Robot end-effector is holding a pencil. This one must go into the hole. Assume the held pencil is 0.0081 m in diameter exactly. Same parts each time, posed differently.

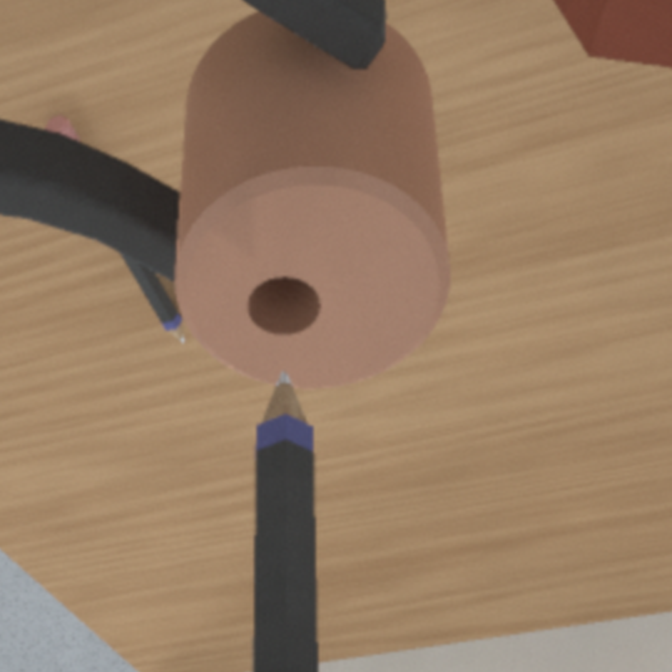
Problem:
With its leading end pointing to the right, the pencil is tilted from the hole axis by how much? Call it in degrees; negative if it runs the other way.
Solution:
0
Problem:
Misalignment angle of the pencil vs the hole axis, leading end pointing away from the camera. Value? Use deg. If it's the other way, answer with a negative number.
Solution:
0
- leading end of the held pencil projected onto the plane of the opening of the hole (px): (283, 306)
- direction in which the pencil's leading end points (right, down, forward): [0.02, -0.78, 0.62]

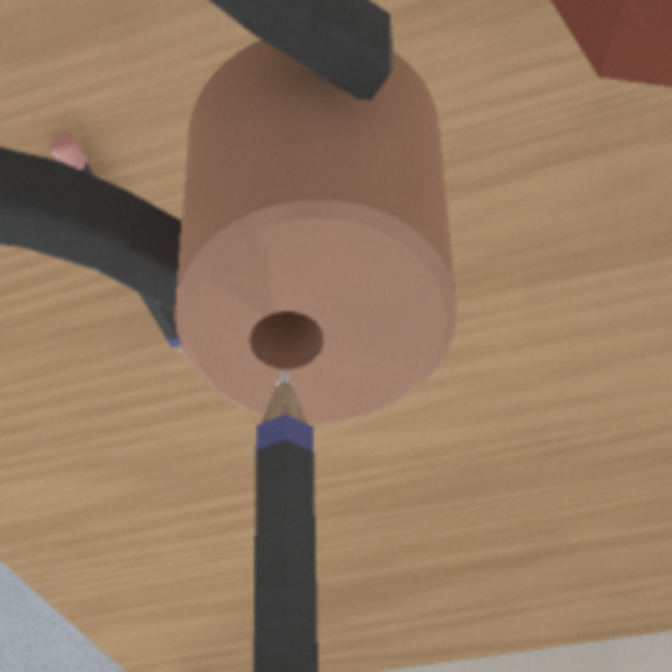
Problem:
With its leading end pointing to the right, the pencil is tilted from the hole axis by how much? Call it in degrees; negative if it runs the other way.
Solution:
0
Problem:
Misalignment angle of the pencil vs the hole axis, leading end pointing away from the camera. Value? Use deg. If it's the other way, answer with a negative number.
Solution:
0
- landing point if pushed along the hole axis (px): (284, 341)
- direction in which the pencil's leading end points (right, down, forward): [0.02, -0.78, 0.62]
